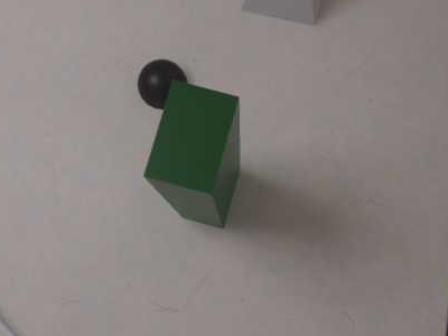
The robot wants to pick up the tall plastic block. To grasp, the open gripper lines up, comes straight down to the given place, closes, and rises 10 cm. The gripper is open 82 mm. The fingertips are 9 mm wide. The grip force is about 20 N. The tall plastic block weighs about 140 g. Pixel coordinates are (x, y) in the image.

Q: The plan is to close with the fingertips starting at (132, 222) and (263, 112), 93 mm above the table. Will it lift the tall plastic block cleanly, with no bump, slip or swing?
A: Yes.
